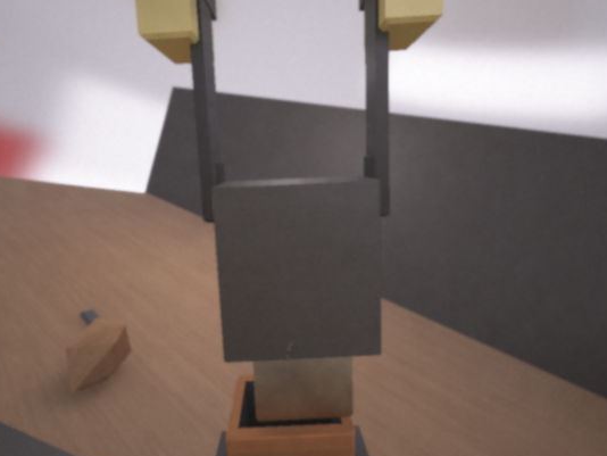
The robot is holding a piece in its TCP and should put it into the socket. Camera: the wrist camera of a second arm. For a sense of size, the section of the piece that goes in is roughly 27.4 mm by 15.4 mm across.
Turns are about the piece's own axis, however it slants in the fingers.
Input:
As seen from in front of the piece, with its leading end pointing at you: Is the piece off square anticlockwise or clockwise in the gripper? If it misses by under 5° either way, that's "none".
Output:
none
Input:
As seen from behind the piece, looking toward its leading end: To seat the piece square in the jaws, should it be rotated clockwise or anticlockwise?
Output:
clockwise
